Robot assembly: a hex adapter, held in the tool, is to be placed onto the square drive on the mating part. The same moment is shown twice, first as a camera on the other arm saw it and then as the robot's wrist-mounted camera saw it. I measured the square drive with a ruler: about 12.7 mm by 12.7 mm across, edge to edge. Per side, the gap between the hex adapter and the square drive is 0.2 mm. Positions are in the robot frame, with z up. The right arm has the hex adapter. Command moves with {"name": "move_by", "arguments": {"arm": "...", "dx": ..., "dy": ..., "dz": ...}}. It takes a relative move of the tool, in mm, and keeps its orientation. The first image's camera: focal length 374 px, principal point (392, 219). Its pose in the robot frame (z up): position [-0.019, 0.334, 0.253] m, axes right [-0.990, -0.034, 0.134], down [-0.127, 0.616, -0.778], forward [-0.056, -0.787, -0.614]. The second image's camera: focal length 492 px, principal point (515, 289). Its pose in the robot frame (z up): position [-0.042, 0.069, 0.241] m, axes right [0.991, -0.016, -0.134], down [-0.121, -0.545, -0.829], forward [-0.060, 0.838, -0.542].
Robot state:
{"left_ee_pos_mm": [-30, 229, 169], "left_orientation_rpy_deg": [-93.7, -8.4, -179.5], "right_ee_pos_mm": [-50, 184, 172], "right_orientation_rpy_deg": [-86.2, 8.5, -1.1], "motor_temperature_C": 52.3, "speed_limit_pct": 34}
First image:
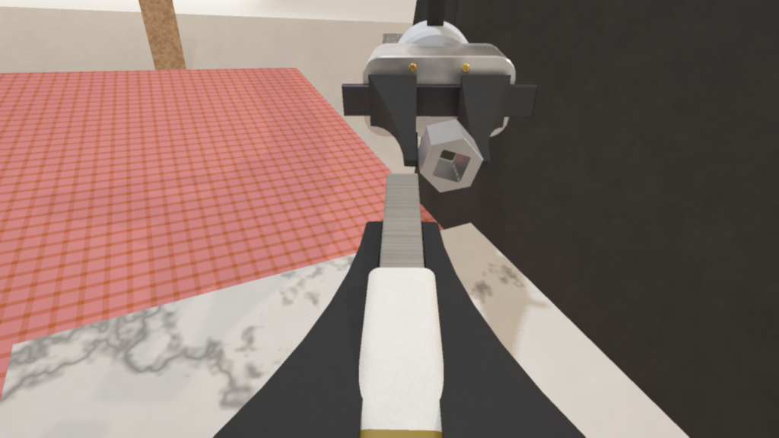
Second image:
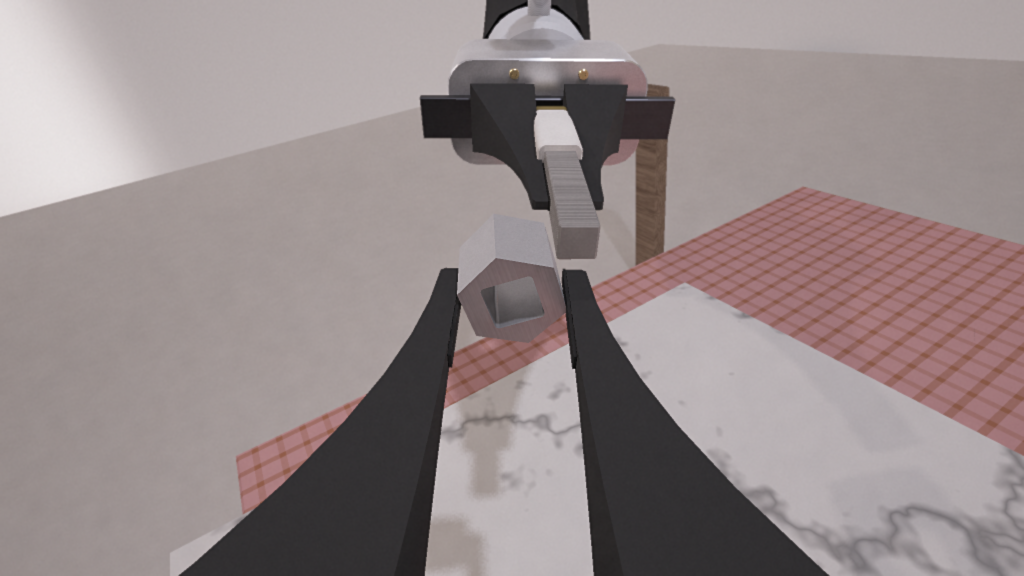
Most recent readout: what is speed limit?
34%

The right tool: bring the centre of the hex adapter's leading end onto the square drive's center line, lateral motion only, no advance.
{"name": "move_by", "arguments": {"arm": "right", "dx": 21, "dy": 0, "dz": -6}}
